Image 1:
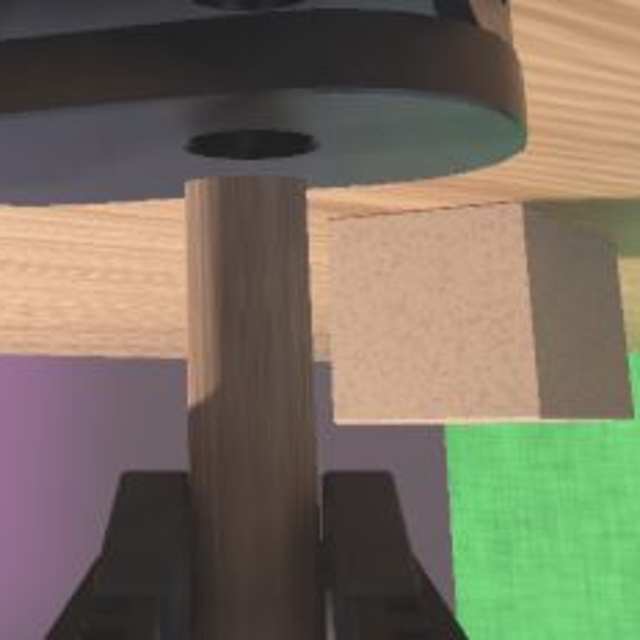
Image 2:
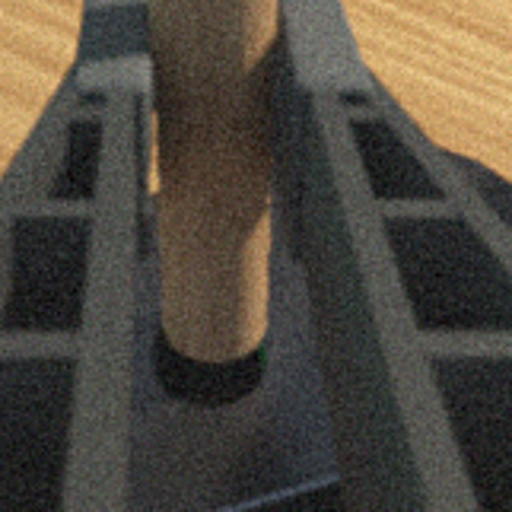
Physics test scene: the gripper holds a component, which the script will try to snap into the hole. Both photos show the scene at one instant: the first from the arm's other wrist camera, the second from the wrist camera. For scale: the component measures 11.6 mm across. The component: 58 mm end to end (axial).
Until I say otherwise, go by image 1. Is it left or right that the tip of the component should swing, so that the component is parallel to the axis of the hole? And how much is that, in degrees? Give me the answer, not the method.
Right, 1°

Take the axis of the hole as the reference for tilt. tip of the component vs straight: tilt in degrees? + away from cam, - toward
-5°

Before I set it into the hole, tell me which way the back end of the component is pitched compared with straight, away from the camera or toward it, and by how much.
Away from the camera by 5°

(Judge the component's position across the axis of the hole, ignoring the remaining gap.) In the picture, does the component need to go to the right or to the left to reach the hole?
It needs to go to the right.

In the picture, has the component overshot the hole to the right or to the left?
It has overshot to the left.

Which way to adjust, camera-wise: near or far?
Near.

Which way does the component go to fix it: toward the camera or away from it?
Toward the camera, 2.9 mm.

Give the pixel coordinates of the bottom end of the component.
[245, 181]

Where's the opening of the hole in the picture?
[252, 145]

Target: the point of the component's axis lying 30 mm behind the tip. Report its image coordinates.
[254, 523]

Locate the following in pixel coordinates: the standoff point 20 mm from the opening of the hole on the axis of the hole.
[255, 369]

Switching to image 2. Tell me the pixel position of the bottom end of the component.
[214, 319]

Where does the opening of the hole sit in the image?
[208, 356]

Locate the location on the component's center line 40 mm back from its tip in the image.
[212, 46]

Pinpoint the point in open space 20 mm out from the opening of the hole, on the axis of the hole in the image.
[210, 248]

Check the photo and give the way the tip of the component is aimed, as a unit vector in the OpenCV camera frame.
[0.03, 0.77, 0.63]

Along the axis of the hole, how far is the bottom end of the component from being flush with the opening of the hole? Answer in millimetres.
2.9 mm

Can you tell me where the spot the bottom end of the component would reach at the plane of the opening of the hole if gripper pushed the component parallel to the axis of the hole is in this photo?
[213, 334]

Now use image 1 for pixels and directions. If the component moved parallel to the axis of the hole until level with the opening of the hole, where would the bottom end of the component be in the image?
[245, 151]
